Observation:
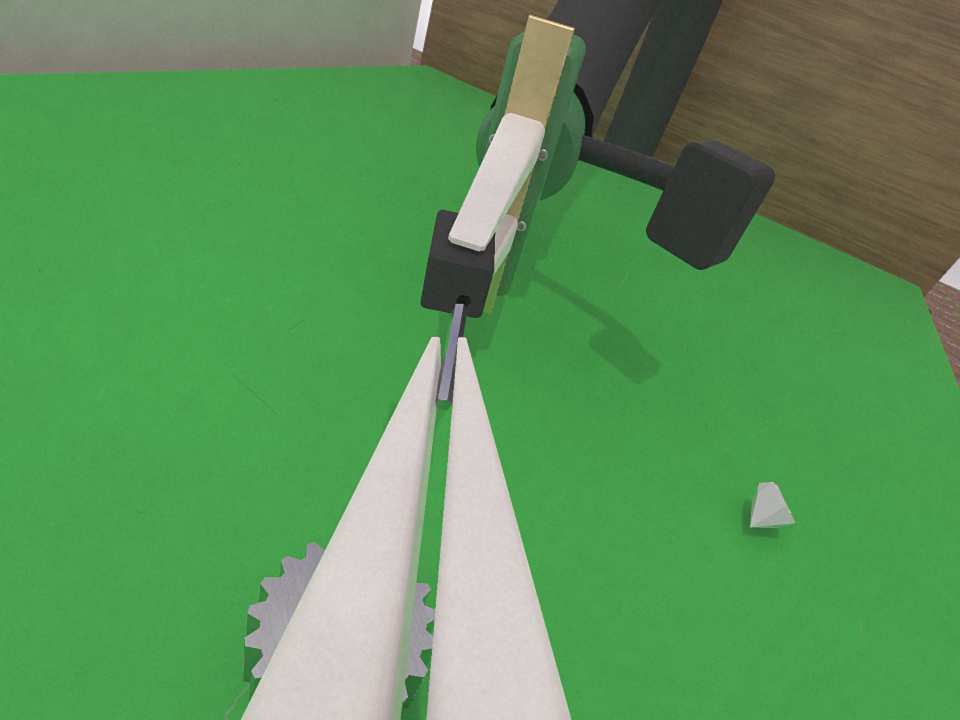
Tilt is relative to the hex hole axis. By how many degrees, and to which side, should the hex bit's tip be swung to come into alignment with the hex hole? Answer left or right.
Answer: 3 degrees, left

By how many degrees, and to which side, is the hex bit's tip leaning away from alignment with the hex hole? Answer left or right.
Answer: 3 degrees, right

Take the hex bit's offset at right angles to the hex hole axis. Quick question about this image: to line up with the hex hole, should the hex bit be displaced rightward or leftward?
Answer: It should be displaced rightward.

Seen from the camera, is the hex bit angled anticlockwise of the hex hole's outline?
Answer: Yes

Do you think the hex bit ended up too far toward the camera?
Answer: Yes
